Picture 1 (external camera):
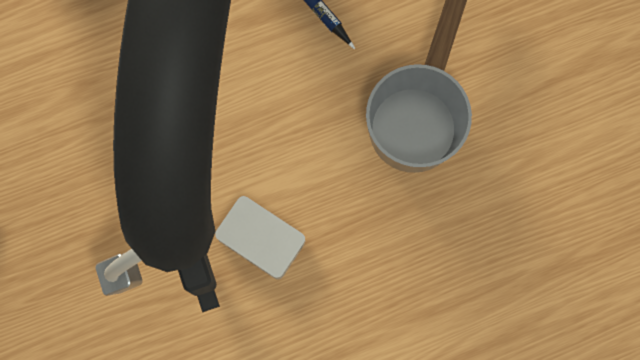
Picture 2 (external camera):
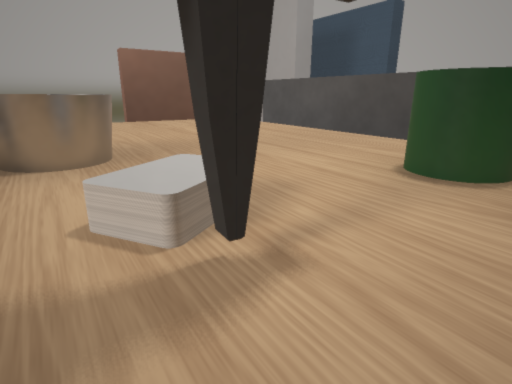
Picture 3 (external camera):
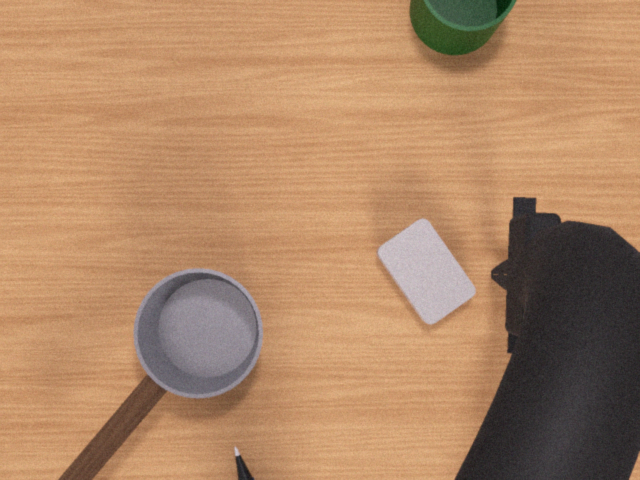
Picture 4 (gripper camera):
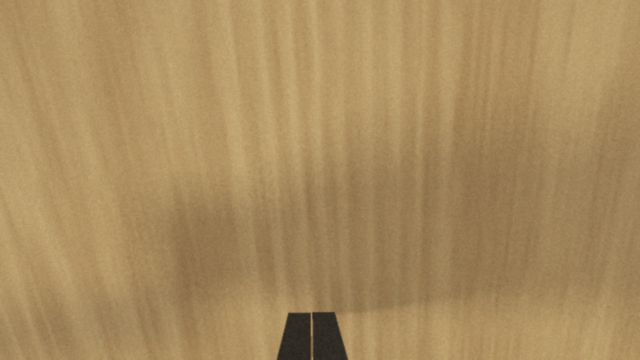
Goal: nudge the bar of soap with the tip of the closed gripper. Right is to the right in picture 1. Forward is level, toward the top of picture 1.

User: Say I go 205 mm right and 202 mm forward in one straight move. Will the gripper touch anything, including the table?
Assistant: Yes.
